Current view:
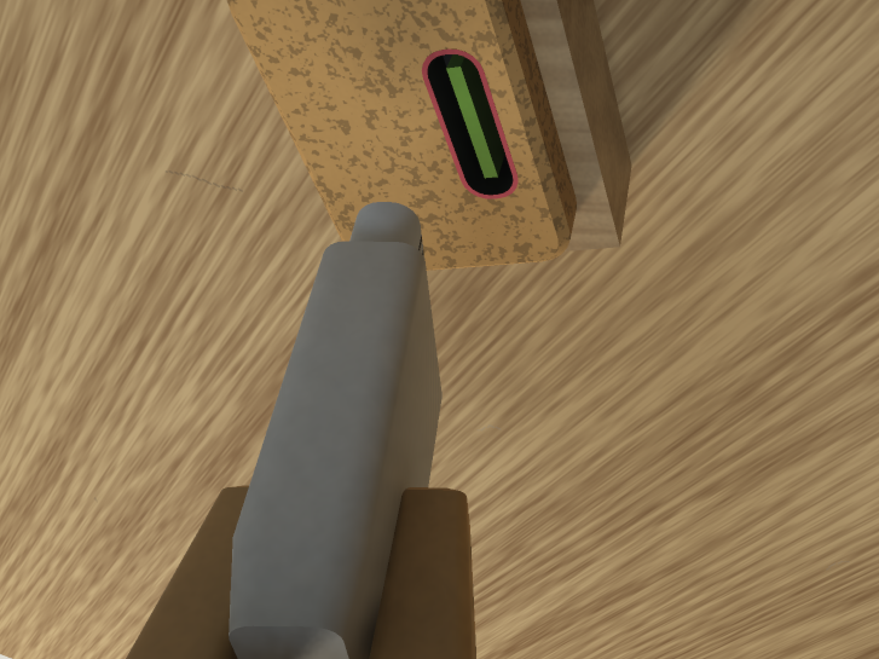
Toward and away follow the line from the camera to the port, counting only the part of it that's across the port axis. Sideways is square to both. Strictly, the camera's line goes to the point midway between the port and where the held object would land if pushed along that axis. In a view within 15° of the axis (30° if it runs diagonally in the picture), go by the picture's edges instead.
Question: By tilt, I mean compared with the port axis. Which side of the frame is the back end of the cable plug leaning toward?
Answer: Right
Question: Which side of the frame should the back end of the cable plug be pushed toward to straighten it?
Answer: Left
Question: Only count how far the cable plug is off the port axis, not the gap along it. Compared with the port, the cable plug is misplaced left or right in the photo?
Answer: Left
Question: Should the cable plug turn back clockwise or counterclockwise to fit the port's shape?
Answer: counterclockwise
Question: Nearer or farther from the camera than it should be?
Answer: nearer
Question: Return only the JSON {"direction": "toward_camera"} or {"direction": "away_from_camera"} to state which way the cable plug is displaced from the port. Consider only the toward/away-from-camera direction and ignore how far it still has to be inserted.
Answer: {"direction": "toward_camera"}
